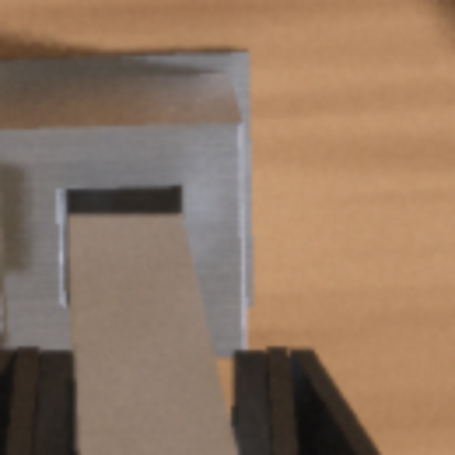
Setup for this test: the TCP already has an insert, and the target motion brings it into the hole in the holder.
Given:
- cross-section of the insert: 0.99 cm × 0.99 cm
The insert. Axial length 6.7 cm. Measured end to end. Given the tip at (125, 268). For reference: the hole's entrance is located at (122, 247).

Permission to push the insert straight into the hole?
Yes. It's lined up and straight, so slide it straight in.
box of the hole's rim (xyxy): [59, 186, 184, 307]
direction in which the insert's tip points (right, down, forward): [-0.05, -0.29, 0.95]
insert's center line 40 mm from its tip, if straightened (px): (129, 422)
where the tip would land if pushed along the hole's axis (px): (124, 243)
